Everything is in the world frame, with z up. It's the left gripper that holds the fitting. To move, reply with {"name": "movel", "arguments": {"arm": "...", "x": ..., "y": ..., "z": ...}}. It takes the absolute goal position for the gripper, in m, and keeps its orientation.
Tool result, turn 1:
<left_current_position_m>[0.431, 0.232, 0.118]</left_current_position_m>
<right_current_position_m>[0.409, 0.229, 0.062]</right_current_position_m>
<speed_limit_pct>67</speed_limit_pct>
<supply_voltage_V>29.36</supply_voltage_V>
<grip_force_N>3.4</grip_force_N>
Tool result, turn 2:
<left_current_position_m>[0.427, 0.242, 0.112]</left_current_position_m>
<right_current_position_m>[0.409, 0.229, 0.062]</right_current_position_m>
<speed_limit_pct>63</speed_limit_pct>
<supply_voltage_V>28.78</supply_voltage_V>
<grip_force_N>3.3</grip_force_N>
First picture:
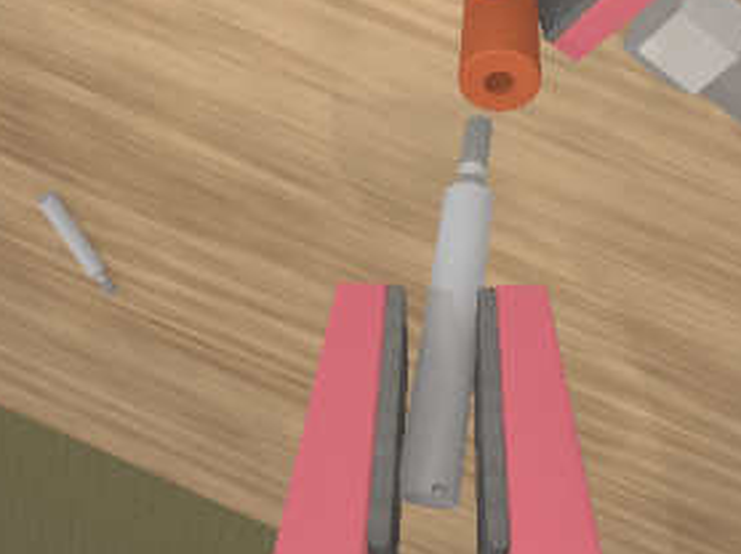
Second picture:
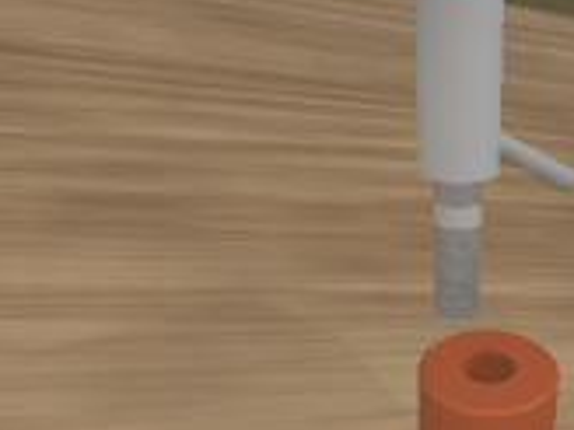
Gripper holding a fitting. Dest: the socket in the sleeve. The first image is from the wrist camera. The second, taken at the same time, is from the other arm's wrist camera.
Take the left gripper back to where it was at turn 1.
{"name": "movel", "arguments": {"arm": "left", "x": 0.431, "y": 0.232, "z": 0.118}}
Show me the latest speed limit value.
63%
